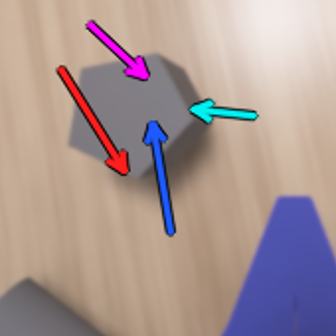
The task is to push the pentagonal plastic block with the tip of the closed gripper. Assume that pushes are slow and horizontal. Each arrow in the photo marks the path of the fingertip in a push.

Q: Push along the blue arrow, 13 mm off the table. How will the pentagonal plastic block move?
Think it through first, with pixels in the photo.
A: The push goes from [170, 232] to [152, 124].
In the photo, it goes mostly up.
The center of mass is at [146, 114]. Projected to the push's height, it's at [152, 115].
The push's line passes through the center of mass.
Pushing up, through the center of mass, slides it with almost no turn.
Answer: It slides along with almost no turn.
